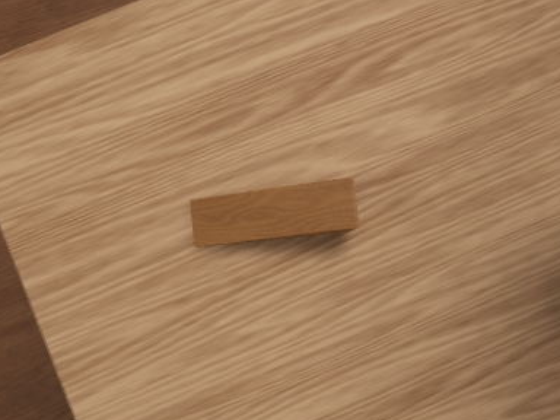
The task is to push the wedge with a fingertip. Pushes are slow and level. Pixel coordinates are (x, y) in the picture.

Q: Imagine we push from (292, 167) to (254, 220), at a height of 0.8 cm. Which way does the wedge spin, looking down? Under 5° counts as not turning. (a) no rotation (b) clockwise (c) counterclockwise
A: c
